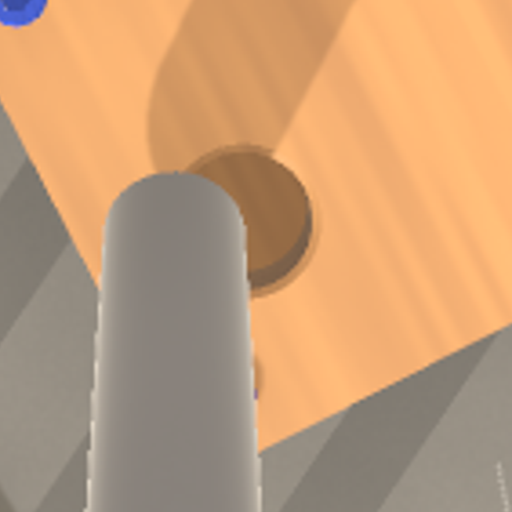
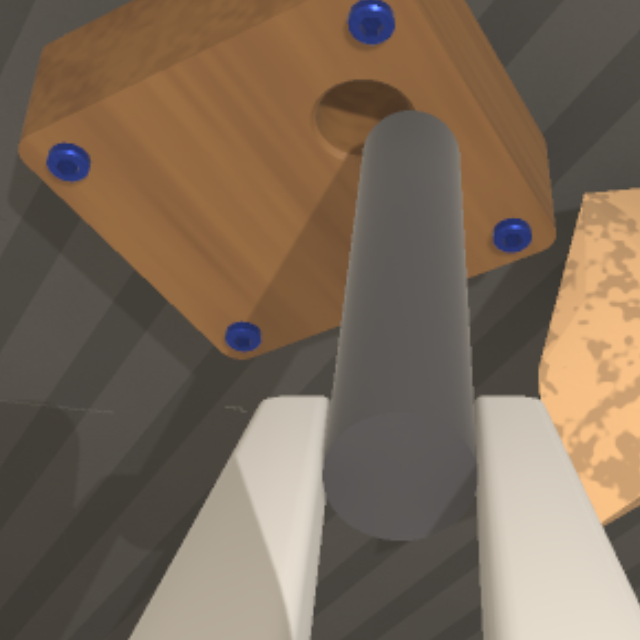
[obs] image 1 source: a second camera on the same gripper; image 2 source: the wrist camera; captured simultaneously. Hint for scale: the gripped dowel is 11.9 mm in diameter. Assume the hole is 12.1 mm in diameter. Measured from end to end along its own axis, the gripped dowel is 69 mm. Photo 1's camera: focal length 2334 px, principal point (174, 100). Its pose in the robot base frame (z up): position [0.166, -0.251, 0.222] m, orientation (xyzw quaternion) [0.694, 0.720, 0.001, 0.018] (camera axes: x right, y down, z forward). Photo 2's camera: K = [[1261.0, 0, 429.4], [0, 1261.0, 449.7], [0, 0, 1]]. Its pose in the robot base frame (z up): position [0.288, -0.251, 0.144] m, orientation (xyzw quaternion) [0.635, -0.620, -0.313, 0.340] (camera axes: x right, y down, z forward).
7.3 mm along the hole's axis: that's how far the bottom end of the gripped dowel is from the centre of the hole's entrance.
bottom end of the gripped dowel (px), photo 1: (174, 235)
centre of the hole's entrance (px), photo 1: (243, 221)
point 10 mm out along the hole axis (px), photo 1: (244, 231)
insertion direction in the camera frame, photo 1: [0.02, -0.03, 1.00]
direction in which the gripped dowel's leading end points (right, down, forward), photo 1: [0.00, -0.40, 0.92]
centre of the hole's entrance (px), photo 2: (363, 123)
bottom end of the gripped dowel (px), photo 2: (411, 158)
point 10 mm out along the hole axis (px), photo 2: (363, 178)
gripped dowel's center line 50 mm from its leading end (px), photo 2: (404, 355)
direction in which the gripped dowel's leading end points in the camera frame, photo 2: [0.00, -0.55, 0.84]
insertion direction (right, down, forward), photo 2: [-0.02, -0.82, 0.57]
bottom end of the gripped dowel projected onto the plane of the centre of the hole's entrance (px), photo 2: (410, 118)
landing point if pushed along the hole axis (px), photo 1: (176, 228)
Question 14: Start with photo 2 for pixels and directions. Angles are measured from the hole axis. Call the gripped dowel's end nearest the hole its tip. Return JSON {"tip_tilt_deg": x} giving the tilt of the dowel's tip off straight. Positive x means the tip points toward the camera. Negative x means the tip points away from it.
{"tip_tilt_deg": -22}
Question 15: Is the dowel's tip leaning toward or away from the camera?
It's leaning away from the camera.
